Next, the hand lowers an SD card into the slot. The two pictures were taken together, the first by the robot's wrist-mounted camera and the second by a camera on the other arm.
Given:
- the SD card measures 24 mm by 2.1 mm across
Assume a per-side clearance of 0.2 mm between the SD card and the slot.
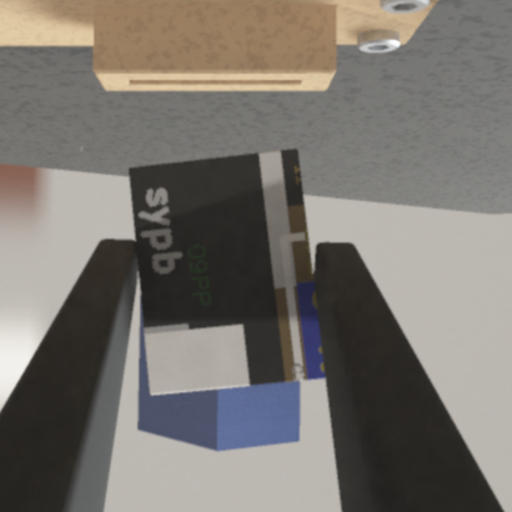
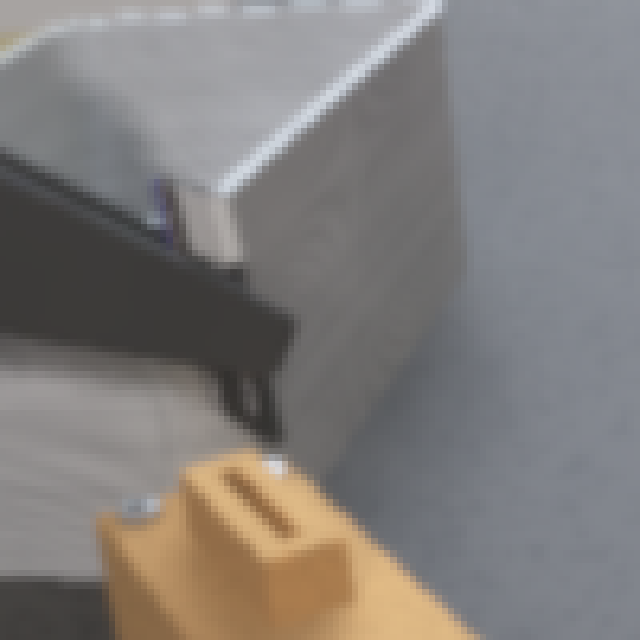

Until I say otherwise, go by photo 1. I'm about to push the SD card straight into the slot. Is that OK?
Not yet. Tilt the SD card's tail end 7° left and 3° away from the camera, pivoting on its leading end. Then guide it straight in.

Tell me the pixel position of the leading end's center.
[212, 159]

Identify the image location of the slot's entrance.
[213, 82]

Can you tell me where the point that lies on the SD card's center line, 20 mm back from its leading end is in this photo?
[227, 299]

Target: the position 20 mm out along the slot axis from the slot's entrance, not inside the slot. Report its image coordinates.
[211, 221]

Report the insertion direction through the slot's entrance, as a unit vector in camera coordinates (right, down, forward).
[0.02, -1.00, 0.06]

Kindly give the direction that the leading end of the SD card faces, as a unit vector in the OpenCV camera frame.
[-0.10, -0.99, 0.12]

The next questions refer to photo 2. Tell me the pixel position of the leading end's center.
[246, 424]

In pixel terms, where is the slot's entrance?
[258, 501]

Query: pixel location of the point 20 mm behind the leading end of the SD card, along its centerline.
[210, 277]

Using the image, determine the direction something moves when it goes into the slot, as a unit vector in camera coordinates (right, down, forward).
[0.13, 0.86, 0.49]

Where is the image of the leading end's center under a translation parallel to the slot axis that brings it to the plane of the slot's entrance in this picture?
[258, 501]

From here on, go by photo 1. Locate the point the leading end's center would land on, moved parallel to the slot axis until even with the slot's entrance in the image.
[213, 82]
